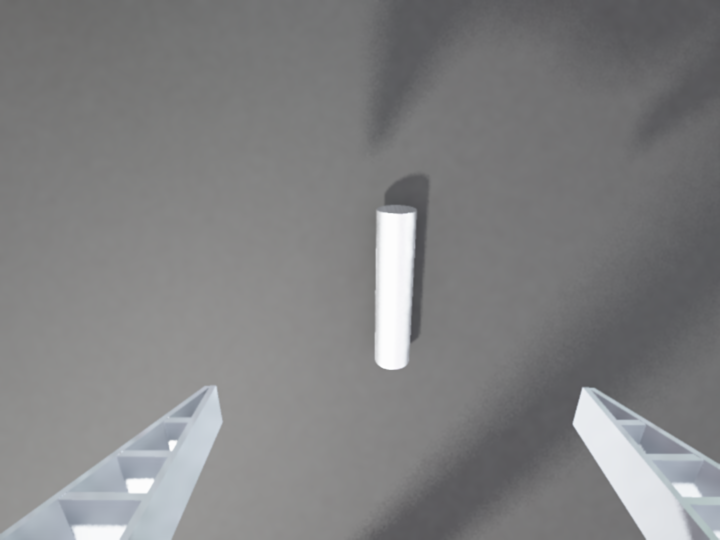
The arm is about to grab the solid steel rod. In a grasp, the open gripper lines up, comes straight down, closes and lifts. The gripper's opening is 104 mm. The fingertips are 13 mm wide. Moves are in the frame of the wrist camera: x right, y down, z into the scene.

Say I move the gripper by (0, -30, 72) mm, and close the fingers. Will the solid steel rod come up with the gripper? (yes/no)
yes

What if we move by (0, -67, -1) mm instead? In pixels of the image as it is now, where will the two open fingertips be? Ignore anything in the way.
(218, 175) and (579, 175)

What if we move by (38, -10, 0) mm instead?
(348, 370) and (708, 372)

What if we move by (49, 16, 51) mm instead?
(379, 399) and (626, 401)

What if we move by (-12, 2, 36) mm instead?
(223, 376) and (493, 378)
